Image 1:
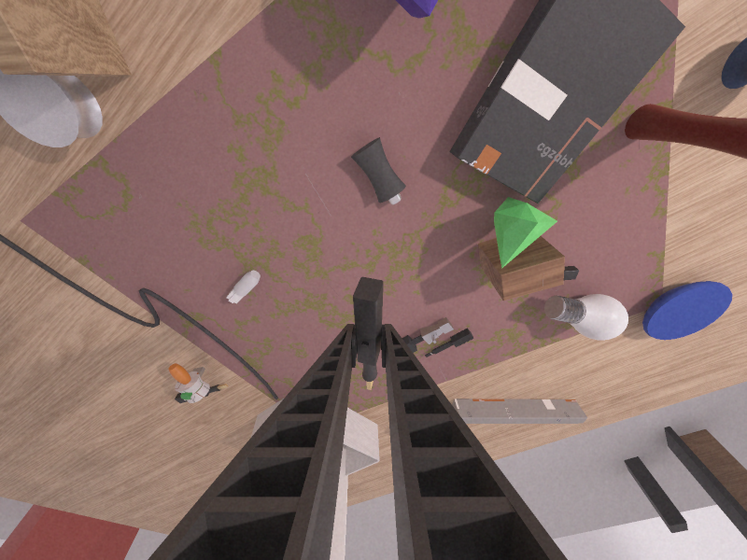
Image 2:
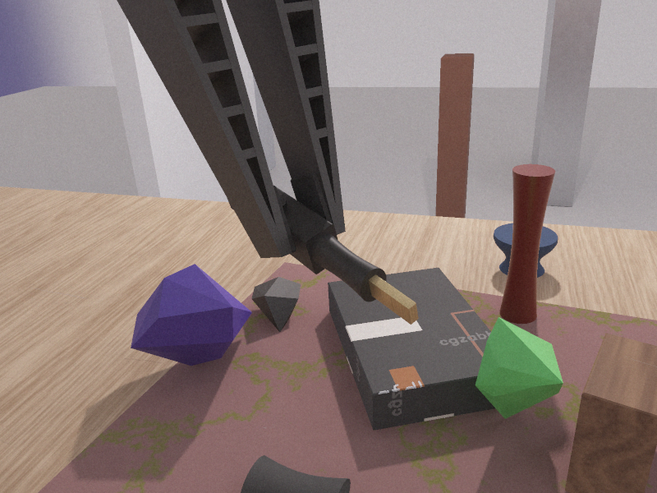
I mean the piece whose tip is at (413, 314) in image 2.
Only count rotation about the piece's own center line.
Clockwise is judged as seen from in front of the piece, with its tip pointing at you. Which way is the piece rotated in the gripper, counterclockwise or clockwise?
Counterclockwise
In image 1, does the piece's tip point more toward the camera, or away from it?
Away
